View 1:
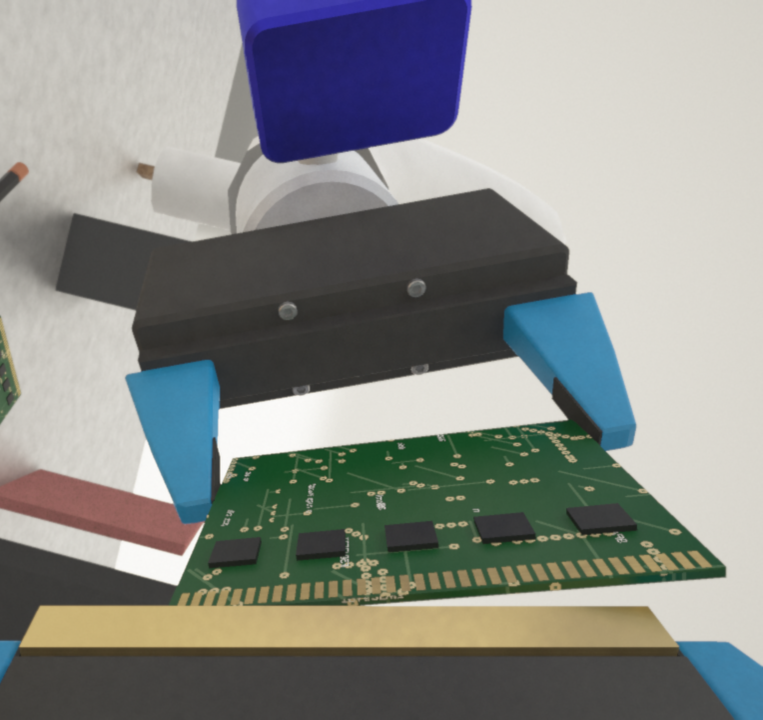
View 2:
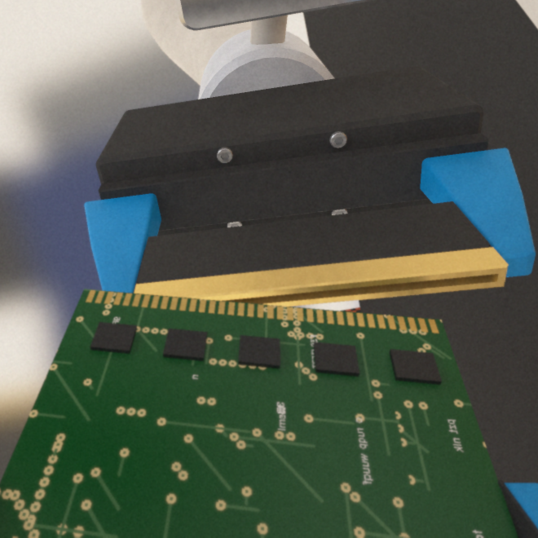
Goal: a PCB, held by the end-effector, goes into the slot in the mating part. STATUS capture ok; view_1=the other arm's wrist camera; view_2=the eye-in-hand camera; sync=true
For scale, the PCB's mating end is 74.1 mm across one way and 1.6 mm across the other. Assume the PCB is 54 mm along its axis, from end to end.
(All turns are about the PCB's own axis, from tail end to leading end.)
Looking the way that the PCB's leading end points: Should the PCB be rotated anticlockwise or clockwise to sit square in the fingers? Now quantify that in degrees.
Clockwise, 1°
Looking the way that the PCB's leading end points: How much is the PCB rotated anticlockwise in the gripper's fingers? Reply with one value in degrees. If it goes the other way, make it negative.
1
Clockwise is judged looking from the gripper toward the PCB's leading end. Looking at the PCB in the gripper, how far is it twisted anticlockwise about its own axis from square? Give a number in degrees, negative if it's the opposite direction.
1
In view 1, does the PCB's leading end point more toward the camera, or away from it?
Toward
